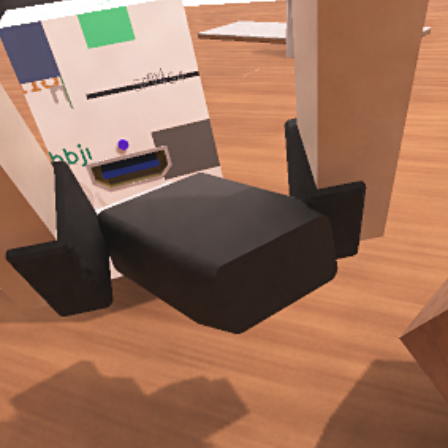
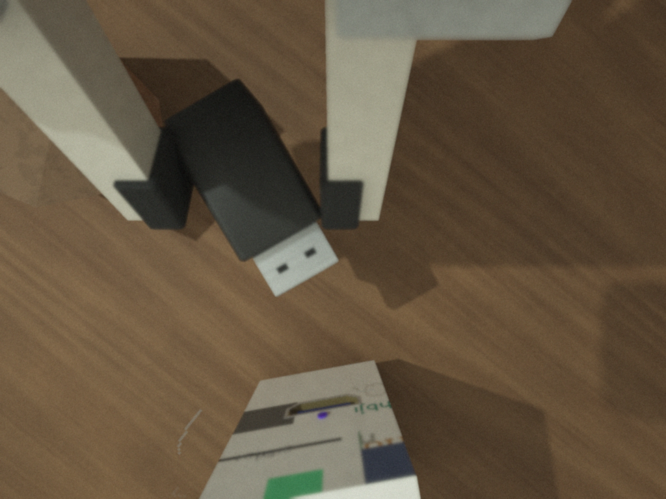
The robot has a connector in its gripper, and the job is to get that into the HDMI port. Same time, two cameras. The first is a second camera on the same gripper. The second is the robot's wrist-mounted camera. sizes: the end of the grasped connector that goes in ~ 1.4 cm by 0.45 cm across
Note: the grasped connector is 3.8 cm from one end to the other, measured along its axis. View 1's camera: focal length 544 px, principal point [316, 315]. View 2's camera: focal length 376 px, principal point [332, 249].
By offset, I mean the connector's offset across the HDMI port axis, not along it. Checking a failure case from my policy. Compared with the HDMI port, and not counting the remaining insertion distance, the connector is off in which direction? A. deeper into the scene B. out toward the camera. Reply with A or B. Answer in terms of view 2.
B
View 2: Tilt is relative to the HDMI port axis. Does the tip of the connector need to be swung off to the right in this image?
No.
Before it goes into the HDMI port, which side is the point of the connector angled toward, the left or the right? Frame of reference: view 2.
It's angled toward the right.
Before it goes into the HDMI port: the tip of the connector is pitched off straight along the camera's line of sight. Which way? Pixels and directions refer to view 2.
Away from the lens
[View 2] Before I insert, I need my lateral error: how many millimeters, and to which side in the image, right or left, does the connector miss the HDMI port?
1.5 mm, right
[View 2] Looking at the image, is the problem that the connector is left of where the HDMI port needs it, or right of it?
It's right of it.
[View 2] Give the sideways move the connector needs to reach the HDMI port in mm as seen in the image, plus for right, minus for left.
-1.5 mm
